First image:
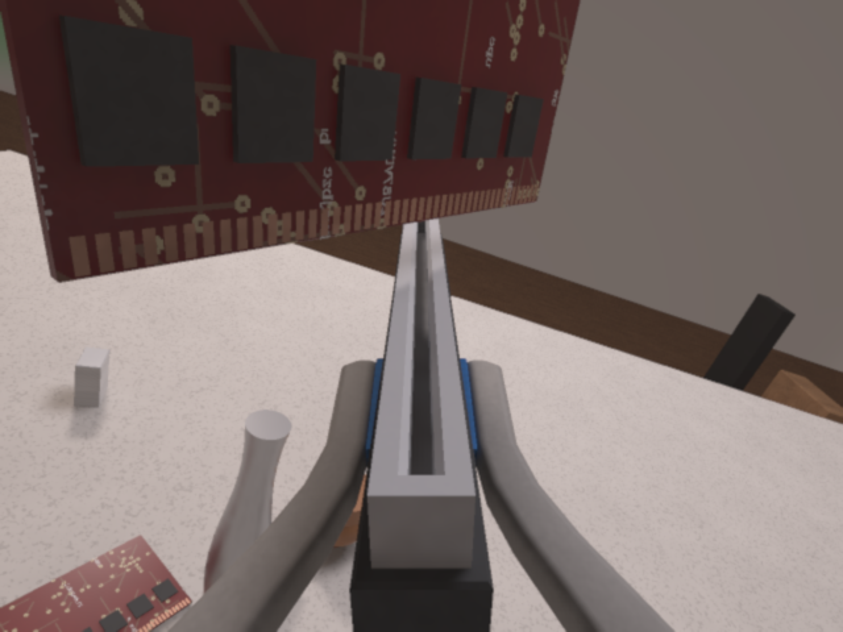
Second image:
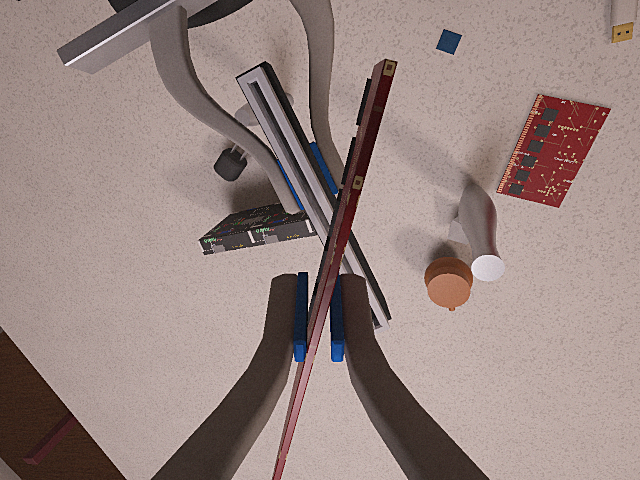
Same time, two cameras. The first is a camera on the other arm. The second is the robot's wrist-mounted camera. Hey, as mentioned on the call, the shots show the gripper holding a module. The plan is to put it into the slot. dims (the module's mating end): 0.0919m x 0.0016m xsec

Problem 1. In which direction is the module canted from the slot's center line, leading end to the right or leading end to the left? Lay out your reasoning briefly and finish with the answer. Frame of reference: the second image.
Leading end at [335, 225]
50 mm back along its center line: [317, 322]
If it were straight, that would be at [347, 311]
The difference has a component of 30.8 px to the left
At about 5.31 px/mm, that's 30.8 / 5.31 = 5.8 mm
Its back end leans asin(5.8 / 50) = 7° that way, so its leading end points to the right
Answer: right
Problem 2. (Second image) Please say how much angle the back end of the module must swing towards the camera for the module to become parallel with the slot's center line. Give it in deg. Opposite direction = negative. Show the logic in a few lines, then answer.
Leading end at [335, 225]
50 mm back along its center line: [317, 322]
If it were straight, that would be at [347, 311]
The difference has a component of 9.3 px further from the camera
At about 4.57 px/mm, that's 9.3 / 4.57 = 2.0 mm
Its back end leans asin(2.0 / 50) = 2° that way, so its leading end points nearer to the camera
Answer: +2
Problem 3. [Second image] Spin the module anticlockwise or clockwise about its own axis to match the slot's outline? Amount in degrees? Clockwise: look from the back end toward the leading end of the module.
39° anticlockwise
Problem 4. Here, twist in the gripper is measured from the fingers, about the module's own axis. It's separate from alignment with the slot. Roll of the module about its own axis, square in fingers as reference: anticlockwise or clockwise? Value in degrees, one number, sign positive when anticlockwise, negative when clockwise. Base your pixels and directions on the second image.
-13
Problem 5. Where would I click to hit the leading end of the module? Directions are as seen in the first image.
[399, 223]
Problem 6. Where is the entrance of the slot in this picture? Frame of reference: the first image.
[421, 269]
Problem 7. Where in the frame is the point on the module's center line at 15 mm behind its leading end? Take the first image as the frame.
[410, 121]
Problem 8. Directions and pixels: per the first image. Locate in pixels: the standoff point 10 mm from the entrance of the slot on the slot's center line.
[421, 206]
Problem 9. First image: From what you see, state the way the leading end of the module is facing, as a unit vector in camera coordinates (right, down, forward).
[-0.12, 0.91, 0.40]
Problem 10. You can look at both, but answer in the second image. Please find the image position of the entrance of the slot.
[323, 219]
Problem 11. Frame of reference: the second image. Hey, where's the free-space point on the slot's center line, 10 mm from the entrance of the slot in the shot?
[323, 229]
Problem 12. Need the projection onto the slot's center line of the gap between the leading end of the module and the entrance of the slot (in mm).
7.0
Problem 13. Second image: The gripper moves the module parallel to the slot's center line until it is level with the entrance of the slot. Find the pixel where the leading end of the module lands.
[334, 218]
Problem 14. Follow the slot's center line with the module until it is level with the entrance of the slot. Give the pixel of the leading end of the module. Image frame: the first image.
[399, 266]
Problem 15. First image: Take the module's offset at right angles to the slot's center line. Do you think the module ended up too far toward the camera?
No
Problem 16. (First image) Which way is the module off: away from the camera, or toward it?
away
